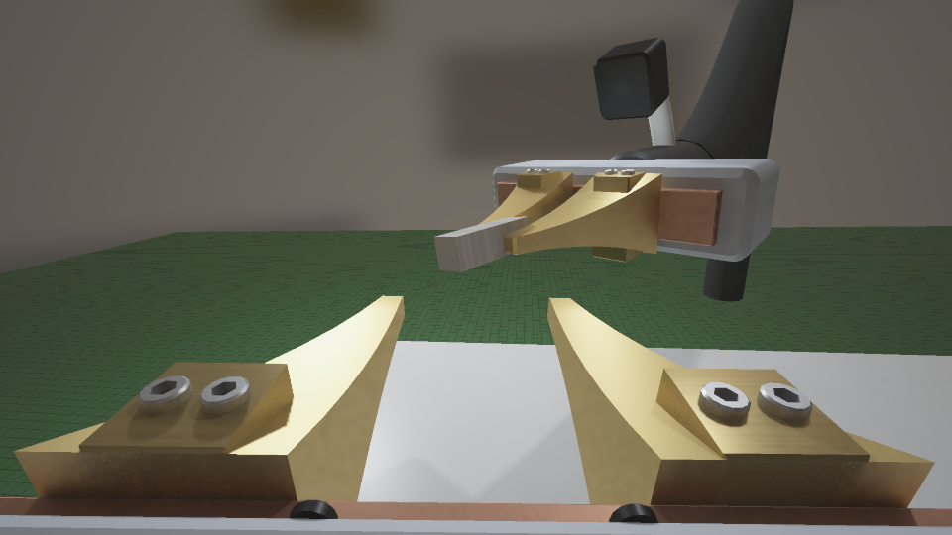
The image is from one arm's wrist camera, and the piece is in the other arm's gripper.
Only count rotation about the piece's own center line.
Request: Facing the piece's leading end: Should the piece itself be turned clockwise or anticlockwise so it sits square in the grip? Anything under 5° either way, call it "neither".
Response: Clockwise
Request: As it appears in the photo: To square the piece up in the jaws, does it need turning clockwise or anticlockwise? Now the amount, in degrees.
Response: Clockwise, 7°
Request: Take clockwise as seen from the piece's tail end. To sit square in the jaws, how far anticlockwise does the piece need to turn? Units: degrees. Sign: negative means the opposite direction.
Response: 7
